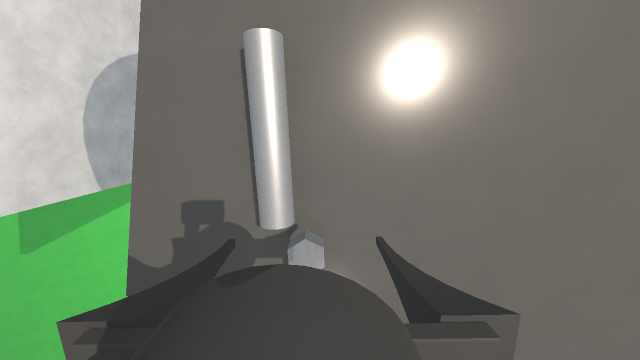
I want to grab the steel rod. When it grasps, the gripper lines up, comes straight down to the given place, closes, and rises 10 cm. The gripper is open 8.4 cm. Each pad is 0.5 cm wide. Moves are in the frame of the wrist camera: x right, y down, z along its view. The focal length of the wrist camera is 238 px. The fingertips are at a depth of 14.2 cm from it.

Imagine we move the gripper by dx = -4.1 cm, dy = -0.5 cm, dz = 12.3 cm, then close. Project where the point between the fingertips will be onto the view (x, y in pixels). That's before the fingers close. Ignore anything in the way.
[275, 208]

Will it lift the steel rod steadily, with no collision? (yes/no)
no
